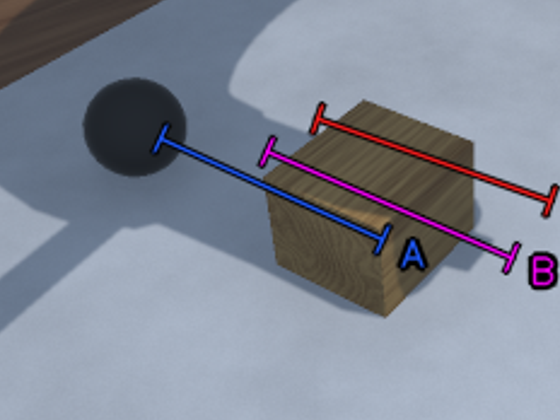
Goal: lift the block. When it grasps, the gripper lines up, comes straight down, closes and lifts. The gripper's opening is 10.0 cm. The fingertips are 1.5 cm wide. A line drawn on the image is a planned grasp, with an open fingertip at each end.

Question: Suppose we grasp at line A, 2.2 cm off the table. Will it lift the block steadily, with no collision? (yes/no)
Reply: no
